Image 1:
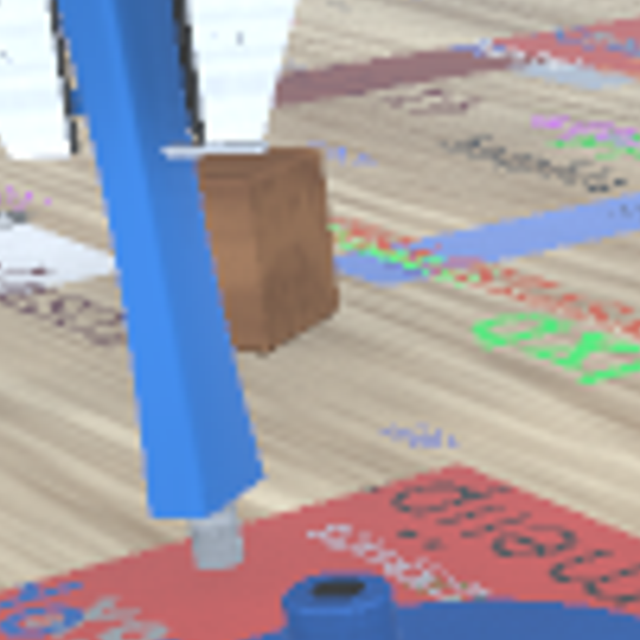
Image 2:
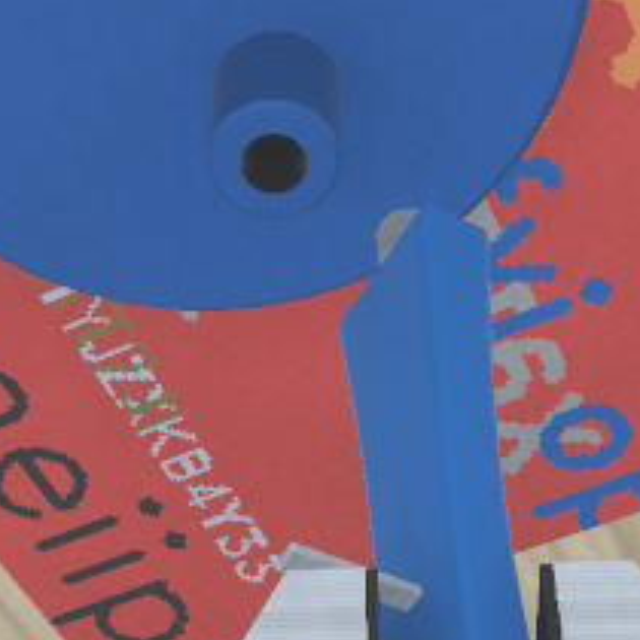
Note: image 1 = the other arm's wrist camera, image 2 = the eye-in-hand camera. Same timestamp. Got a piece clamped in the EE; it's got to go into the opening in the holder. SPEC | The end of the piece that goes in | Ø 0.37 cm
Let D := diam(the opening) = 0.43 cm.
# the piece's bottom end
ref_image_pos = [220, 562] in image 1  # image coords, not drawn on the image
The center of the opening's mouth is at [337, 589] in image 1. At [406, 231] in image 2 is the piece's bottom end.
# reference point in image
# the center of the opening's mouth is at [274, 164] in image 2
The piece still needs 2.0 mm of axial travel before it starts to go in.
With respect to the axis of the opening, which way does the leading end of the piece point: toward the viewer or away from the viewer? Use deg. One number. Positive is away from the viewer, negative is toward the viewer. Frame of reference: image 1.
-3.4

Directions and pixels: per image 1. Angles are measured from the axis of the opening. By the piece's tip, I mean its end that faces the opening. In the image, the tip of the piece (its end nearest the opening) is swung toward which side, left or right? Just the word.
right

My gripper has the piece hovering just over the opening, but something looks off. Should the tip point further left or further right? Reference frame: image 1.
Further left.

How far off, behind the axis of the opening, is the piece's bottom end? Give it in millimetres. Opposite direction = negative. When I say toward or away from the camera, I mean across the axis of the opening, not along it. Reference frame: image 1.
+3

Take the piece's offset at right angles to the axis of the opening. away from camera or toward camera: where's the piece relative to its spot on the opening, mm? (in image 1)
away from camera, 3 mm

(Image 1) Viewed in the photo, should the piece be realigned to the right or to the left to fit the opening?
Right

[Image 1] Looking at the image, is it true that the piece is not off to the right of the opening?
Yes

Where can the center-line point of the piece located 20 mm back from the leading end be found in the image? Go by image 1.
[173, 308]

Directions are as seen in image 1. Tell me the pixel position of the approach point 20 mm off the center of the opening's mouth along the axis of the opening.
[307, 339]

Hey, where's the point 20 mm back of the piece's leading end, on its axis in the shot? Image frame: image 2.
[430, 452]

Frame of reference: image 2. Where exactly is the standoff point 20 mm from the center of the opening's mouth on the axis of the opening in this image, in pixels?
[266, 362]

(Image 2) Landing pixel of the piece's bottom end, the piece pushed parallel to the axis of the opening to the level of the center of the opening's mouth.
[405, 214]

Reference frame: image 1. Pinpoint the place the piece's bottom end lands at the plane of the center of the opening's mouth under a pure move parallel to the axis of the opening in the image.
[224, 586]
